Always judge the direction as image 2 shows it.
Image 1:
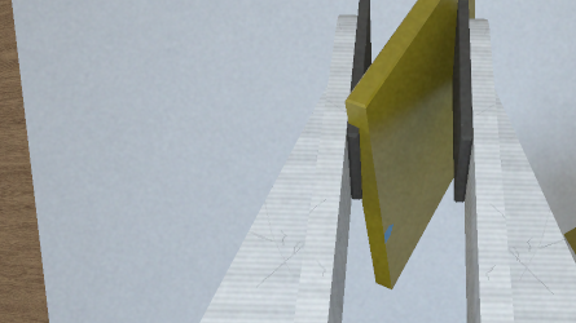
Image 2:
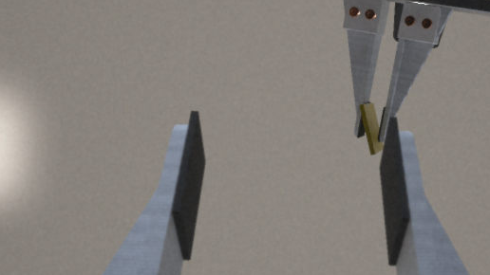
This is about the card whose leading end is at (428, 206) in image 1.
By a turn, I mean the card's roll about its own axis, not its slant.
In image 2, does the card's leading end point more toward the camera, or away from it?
Toward
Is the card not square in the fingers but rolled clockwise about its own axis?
No
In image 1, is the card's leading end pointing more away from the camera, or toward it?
Away
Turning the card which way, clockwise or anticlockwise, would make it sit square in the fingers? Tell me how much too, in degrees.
Clockwise, 25 degrees
